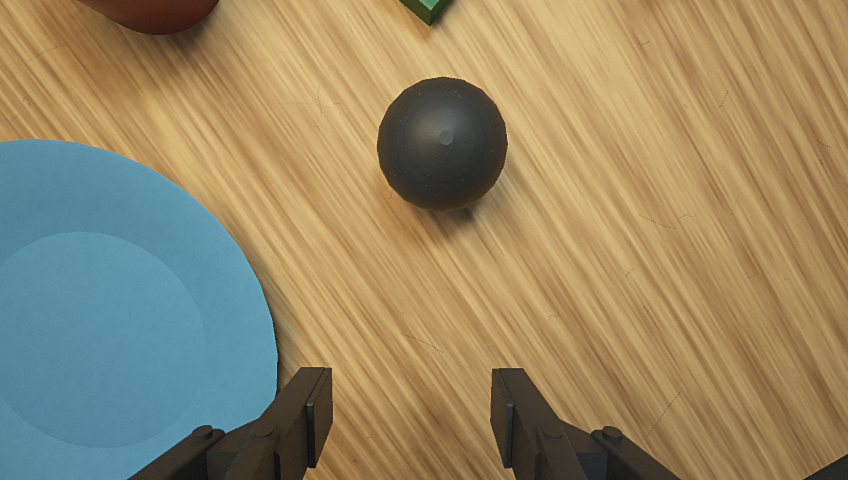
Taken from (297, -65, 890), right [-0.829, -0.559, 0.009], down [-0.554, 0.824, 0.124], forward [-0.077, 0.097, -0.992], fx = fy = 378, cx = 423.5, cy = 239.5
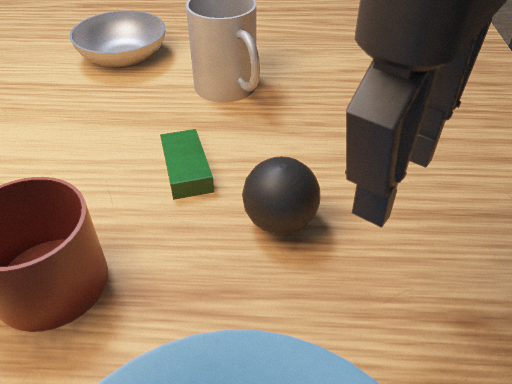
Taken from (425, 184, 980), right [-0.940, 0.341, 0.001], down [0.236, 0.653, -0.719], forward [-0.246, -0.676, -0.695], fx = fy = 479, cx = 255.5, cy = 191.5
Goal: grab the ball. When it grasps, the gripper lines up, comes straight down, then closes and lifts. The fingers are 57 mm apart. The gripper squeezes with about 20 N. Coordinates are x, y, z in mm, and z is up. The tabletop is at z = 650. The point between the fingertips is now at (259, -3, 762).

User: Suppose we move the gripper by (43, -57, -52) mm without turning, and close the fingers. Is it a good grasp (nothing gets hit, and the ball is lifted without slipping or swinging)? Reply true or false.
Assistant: false
